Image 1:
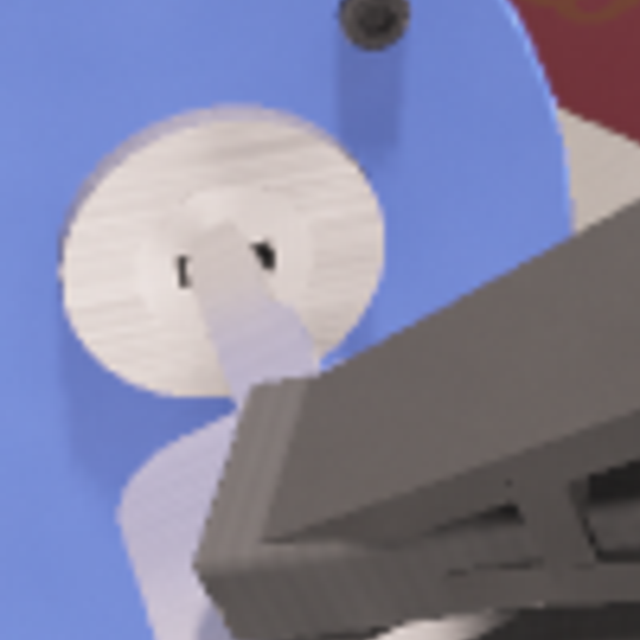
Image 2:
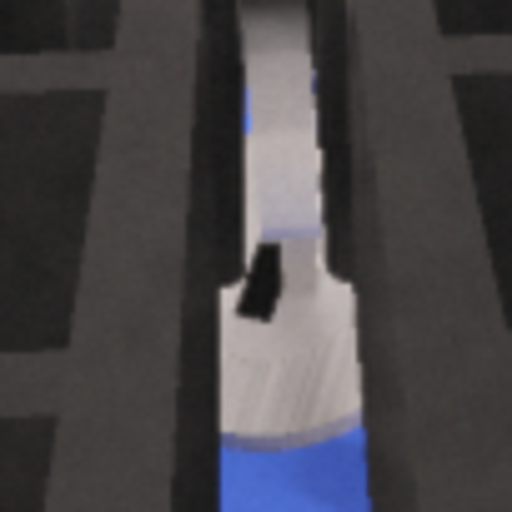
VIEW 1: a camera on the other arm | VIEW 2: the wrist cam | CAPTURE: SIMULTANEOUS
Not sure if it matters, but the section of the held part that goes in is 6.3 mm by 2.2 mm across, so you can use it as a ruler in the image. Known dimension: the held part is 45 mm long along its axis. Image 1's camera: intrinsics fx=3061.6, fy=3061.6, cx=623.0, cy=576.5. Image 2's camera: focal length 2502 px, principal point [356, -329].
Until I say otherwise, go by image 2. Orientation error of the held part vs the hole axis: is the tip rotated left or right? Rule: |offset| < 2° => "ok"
ok
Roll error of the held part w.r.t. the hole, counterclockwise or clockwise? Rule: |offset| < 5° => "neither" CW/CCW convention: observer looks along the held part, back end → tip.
counterclockwise
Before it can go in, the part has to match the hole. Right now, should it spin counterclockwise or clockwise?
clockwise
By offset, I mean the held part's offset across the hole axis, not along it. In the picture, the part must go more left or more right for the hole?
More left
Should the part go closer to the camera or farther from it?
Farther
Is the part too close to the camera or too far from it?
Too close
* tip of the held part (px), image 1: [223, 236]
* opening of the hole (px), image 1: [225, 263]
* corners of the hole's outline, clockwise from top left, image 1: [175, 257], [272, 239], [275, 270], [179, 288]
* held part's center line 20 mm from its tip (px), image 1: [291, 403]
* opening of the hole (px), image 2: [266, 275]
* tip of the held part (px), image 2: [301, 282]
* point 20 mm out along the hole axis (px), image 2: [246, 88]
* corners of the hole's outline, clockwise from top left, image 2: [262, 227], [300, 235], [271, 324], [231, 316]
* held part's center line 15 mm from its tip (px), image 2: [291, 145]
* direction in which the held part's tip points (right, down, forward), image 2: [0.03, 0.72, 0.70]
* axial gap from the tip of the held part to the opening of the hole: 0.2 mm
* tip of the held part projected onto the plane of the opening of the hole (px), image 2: [301, 283]
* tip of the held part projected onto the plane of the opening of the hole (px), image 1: [223, 235]
